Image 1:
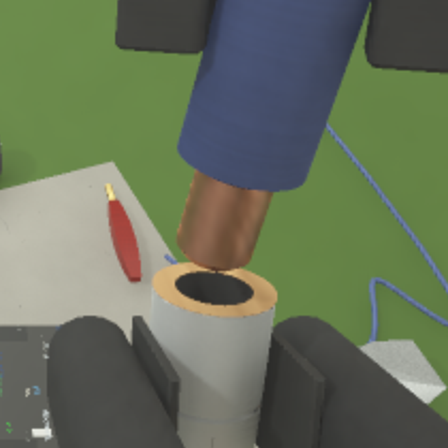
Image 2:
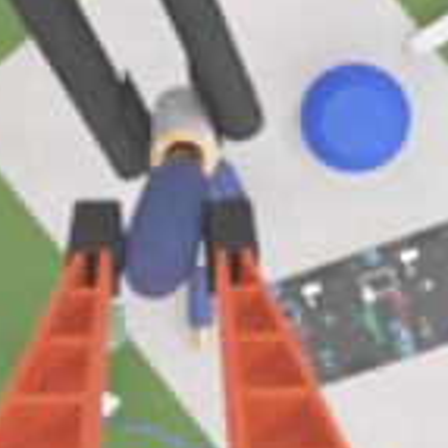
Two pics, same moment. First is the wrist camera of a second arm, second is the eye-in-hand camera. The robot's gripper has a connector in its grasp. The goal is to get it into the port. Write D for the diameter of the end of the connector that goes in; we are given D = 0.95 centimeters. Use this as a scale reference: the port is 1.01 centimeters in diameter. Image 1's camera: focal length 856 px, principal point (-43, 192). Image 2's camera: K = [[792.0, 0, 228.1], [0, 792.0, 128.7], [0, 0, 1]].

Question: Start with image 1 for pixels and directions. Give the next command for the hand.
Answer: Swing the connector's rear end 9.3 degrees left and 5.9 degrees farther from the camera, pivoting on its tip. Move the connector 0.1 cm right and 0.2 cm farther from the camera. Then slide it straight in.
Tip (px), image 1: (210, 256)
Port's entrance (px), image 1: (213, 288)
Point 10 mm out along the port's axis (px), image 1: (221, 217)
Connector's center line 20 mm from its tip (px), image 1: (255, 114)
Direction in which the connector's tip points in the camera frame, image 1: [-0.12, 0.87, 0.48]
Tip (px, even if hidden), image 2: (187, 162)
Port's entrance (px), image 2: (183, 157)
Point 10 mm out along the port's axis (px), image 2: (184, 180)
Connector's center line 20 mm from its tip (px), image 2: (174, 204)
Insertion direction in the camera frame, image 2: [-0.07, -0.50, 0.86]
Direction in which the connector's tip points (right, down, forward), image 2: [0.10, -0.42, 0.90]
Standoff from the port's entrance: 0.5 cm
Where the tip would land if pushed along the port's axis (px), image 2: (186, 150)
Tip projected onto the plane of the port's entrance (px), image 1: (206, 293)
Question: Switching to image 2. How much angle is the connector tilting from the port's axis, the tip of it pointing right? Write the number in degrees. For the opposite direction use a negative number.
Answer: 9.5
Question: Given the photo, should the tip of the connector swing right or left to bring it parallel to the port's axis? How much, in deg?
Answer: 9.5 degrees left
